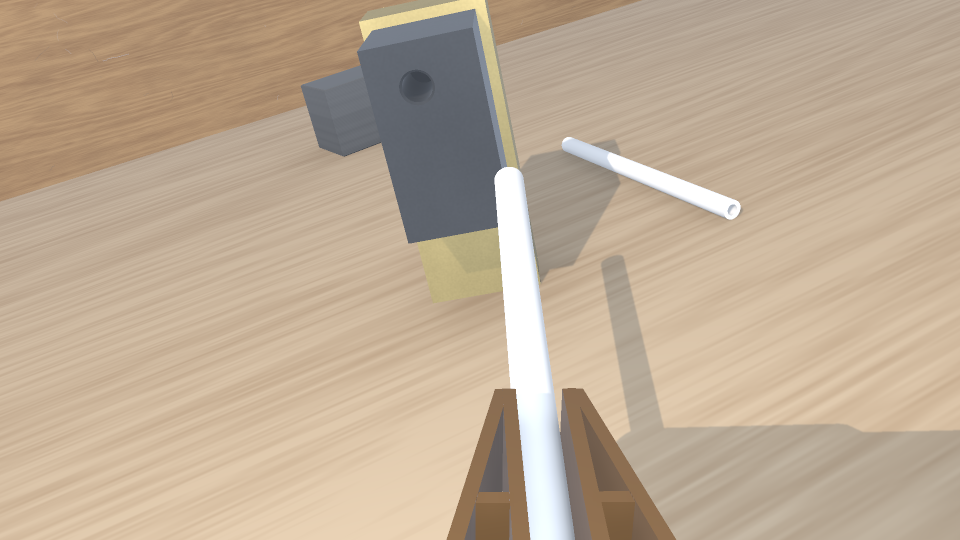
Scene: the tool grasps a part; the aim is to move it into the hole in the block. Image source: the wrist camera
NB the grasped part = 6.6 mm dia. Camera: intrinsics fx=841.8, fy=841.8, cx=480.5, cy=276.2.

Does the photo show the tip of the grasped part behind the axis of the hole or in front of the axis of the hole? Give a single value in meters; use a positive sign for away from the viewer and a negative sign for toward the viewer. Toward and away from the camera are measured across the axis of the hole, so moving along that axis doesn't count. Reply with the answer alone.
0.0115
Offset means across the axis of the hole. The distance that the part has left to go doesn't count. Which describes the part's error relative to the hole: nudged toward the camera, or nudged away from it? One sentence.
It's nudged away from the camera.
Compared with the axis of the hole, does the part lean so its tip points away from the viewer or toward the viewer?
toward
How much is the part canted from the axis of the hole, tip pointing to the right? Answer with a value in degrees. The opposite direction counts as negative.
-3
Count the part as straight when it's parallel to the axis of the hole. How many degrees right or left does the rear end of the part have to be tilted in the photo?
3° left.
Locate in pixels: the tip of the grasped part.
(508, 180)
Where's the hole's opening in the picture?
(417, 87)
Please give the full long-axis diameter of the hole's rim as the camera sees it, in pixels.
31 px
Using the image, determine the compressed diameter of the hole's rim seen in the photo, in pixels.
30 px
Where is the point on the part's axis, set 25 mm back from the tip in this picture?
(515, 235)
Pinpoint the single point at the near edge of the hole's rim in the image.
(418, 72)
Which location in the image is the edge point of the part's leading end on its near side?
(511, 167)
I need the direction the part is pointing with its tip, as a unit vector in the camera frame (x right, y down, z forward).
[-0.02, -0.54, 0.84]
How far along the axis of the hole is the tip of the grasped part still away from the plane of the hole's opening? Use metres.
Unclear from nearly end-on: probably 0.0160 to 0.0380 m. A look from the side would settle it.
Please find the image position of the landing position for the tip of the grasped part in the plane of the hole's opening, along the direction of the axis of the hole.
(507, 145)
